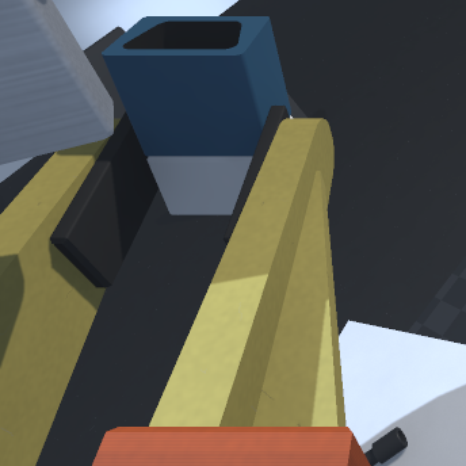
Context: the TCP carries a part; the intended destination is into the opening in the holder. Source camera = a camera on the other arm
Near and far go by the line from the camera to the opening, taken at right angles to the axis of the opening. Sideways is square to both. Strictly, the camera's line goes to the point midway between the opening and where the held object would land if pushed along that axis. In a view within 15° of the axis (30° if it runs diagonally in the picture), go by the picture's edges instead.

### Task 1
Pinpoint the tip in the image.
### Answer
[51, 134]
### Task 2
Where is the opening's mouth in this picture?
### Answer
[190, 34]
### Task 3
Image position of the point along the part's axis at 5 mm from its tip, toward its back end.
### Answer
[16, 84]
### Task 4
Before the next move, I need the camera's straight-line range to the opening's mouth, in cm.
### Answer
7.8 cm
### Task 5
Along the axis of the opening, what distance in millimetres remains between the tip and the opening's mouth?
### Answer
0.8 mm
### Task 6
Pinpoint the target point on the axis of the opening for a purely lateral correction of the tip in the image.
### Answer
[188, 27]
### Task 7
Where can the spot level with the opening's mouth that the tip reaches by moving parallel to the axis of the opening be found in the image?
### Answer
[55, 142]
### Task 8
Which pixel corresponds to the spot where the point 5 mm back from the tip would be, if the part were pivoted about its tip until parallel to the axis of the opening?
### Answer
[24, 83]
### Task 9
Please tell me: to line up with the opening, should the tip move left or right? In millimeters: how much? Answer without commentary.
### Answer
14.6 mm right
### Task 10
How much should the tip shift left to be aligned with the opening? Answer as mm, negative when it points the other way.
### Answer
-14.6
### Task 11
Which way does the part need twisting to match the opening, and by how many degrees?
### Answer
Clockwise, 14.9°
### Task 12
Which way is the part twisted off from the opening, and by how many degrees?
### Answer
Counterclockwise, 14.9°
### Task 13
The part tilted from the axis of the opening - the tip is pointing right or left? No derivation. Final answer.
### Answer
Right
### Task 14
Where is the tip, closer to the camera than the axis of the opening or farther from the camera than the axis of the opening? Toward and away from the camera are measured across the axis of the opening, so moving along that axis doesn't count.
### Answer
Closer
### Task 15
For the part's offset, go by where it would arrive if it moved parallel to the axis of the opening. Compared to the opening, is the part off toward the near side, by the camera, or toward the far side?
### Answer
Toward the near side, 16.3 mm.
